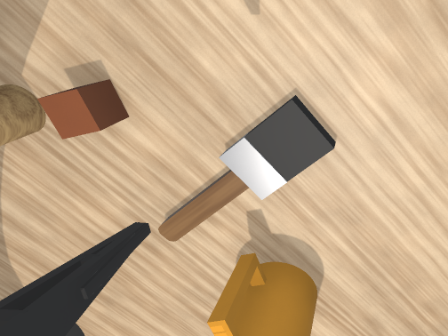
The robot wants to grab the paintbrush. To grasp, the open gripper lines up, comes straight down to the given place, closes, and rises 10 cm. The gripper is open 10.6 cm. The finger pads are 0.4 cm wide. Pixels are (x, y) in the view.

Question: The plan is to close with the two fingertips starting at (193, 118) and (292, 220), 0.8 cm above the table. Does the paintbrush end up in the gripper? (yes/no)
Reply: yes
